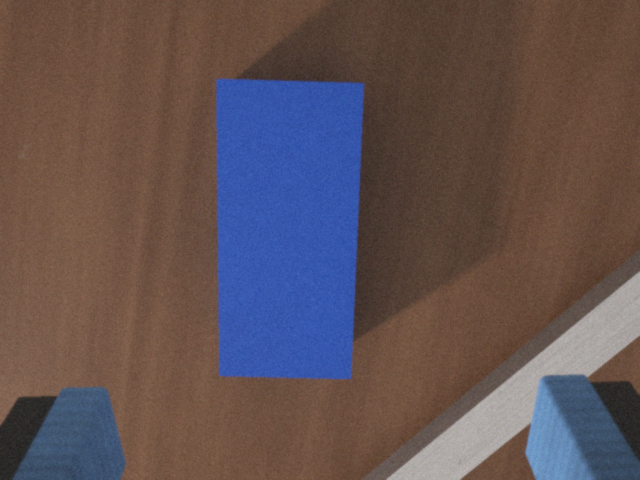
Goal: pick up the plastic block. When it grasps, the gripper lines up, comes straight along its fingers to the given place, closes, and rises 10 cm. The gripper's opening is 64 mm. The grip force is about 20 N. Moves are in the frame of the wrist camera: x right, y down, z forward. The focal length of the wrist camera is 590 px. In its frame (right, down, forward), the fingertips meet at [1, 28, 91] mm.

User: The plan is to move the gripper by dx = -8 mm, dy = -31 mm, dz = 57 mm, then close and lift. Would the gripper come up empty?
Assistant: No.

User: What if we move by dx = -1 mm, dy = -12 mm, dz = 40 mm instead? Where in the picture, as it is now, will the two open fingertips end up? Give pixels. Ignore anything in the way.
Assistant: [175, 315] and [461, 308]

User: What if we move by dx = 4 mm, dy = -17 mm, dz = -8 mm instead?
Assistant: [129, 325] and [583, 313]

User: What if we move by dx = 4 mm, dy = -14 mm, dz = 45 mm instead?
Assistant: [202, 306] and [478, 299]

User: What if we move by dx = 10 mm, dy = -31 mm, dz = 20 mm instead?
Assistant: [208, 228] and [545, 219]
